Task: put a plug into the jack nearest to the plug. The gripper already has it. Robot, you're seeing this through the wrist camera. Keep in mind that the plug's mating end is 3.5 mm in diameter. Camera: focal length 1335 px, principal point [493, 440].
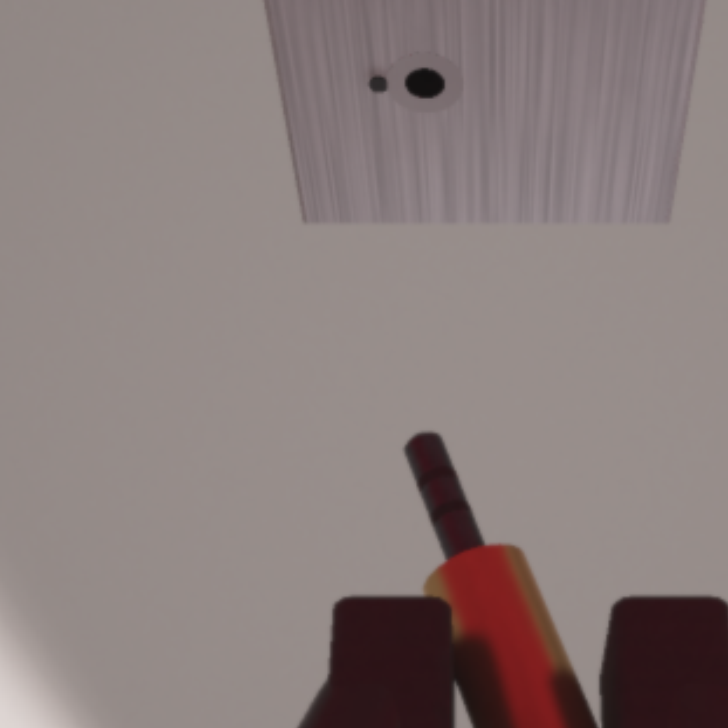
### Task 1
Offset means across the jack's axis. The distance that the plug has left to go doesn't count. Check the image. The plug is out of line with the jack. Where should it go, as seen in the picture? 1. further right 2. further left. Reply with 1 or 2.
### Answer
2

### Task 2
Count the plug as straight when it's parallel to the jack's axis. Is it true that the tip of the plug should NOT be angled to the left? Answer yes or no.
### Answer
yes

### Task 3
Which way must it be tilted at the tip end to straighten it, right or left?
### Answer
right

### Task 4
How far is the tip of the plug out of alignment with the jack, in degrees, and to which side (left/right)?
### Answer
20 degrees, left

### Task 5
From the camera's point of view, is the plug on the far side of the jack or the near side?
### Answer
The near side

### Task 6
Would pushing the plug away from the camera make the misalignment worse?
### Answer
No

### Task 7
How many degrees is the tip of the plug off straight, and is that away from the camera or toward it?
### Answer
3°, away from the camera
